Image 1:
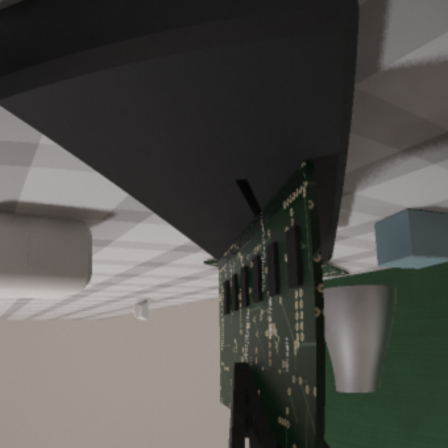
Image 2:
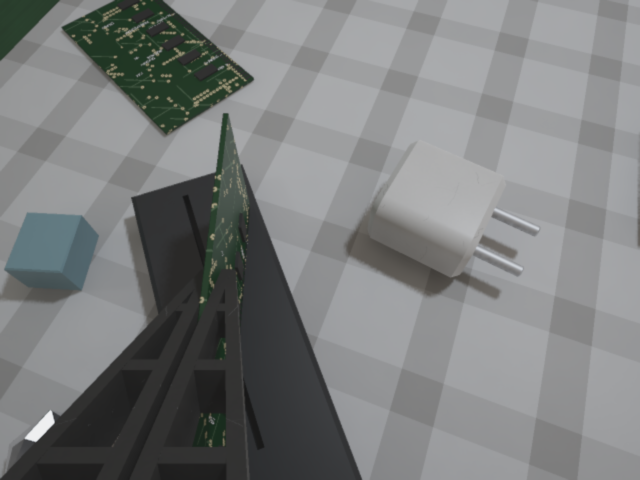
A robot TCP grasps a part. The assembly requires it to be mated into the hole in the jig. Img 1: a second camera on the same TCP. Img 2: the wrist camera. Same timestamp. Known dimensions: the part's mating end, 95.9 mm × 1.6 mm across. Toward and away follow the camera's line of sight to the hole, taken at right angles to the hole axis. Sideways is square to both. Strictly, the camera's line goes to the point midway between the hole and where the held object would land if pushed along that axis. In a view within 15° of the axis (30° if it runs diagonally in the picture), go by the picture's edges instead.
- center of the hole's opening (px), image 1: (268, 234)
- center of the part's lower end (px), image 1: (248, 228)
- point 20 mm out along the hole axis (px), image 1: (271, 304)
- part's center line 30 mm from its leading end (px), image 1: (252, 342)
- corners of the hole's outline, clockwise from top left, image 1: (236, 182), (248, 181), (283, 260), (277, 260)
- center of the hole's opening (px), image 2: (218, 305)
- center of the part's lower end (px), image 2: (238, 329)
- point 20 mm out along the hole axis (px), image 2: (206, 282)
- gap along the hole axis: 0.6 mm
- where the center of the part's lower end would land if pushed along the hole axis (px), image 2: (238, 329)
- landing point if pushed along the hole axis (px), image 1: (248, 226)

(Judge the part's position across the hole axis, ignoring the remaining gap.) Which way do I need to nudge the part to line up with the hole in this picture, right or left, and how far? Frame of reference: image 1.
Right, 5.3 mm

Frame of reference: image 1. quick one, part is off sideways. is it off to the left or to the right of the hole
to the left

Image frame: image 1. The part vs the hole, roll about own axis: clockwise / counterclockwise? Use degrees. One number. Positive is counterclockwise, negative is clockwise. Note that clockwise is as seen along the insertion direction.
-21

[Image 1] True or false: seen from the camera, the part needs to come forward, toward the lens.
False

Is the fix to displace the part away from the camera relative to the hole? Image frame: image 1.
Yes

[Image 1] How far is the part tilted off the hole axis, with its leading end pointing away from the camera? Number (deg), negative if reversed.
1
